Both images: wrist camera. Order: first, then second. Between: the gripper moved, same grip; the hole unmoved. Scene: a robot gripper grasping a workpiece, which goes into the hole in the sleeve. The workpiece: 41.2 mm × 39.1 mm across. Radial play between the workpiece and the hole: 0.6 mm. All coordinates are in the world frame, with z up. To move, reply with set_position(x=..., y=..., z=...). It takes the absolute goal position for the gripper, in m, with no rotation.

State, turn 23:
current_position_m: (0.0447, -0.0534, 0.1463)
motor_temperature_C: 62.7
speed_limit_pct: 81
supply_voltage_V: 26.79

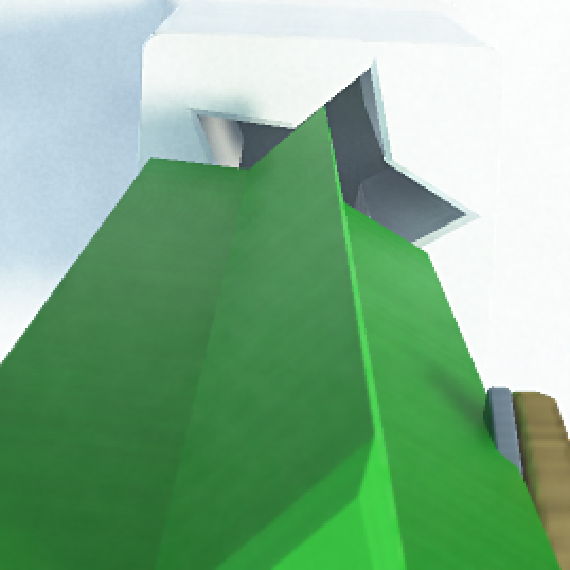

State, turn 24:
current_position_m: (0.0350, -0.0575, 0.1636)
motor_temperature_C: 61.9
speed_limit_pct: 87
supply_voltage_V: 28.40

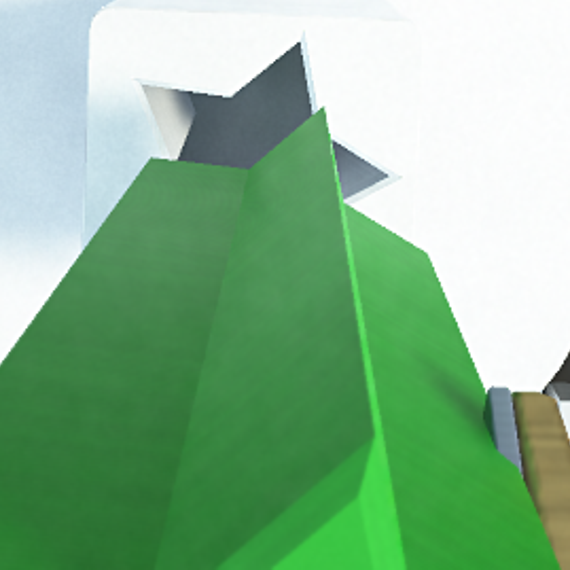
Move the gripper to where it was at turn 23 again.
set_position(x=0.0447, y=-0.0534, z=0.1463)
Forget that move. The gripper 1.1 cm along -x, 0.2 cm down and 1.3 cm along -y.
set_position(x=0.0240, y=-0.0705, z=0.1616)
